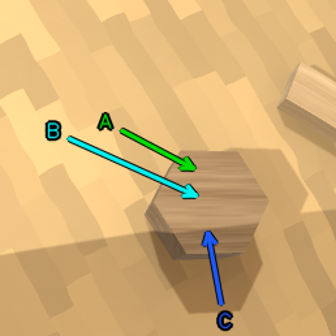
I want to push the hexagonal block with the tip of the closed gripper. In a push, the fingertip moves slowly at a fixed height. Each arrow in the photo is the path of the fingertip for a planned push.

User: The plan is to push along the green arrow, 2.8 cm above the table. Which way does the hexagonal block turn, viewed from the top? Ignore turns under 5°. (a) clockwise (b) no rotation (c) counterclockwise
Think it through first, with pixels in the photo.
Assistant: The push goes from [122, 130] to [192, 168].
In the photo, it goes mostly right.
The center of mass is at [204, 207]. Projected to the push's height, it's at [210, 203].
The push's line passes above the center of mass.
Pushing right, above the center of mass, turns it clockwise.
Answer: a
